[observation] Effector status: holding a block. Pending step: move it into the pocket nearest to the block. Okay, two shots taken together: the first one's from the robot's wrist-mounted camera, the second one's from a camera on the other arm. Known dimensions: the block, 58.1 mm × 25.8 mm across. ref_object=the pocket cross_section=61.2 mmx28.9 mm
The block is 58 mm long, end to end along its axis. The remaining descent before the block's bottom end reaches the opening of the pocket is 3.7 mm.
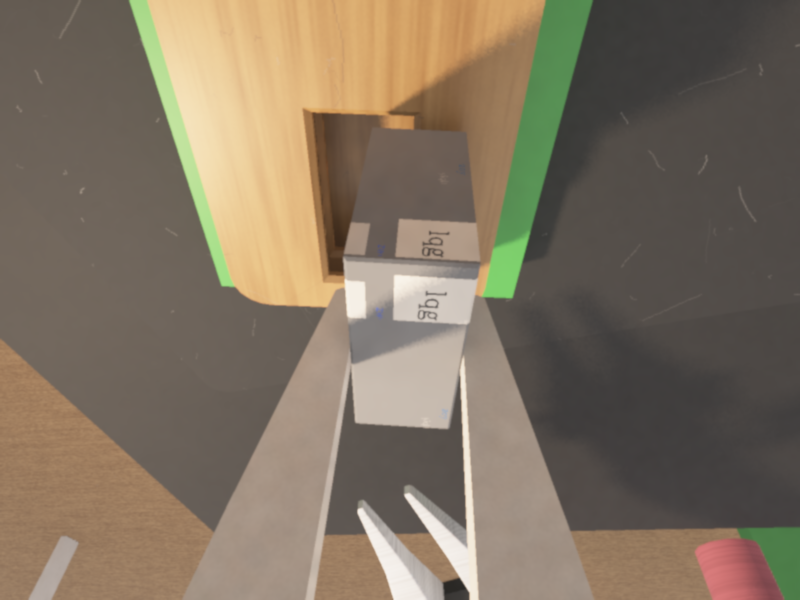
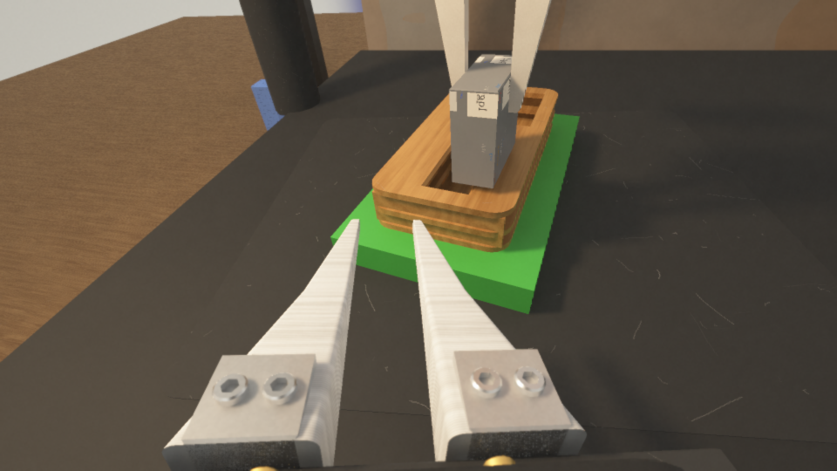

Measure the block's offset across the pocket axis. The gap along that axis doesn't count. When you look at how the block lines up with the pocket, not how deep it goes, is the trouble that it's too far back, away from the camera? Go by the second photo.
No
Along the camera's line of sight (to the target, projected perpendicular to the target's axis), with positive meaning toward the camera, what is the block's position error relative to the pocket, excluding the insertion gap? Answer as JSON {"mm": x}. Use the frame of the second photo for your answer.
{"mm": 4.0}
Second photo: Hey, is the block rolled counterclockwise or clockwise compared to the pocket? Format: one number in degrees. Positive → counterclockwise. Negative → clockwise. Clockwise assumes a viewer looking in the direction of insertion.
0
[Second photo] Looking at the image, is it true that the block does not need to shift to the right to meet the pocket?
Yes
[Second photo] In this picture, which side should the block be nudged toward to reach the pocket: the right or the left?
It should be nudged toward the left.
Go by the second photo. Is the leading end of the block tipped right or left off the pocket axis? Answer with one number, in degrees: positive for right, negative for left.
1
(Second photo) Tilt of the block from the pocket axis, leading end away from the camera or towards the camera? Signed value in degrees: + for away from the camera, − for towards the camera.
-1
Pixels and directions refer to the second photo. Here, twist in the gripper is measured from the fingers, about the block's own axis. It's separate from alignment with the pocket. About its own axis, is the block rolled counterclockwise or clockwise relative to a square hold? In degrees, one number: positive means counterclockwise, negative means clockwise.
0
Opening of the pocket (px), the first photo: (364, 210)
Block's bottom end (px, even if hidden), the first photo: (414, 217)
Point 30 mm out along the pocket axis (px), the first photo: (355, 270)
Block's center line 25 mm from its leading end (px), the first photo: (411, 268)
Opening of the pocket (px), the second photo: (462, 163)
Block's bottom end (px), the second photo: (485, 162)
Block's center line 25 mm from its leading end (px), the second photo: (486, 126)
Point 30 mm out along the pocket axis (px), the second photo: (462, 121)
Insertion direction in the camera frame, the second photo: [0.07, 0.73, 0.68]
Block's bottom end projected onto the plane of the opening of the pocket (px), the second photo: (485, 167)
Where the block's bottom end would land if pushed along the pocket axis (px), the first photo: (414, 211)
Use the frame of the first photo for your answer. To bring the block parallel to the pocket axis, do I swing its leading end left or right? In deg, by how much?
1 deg left
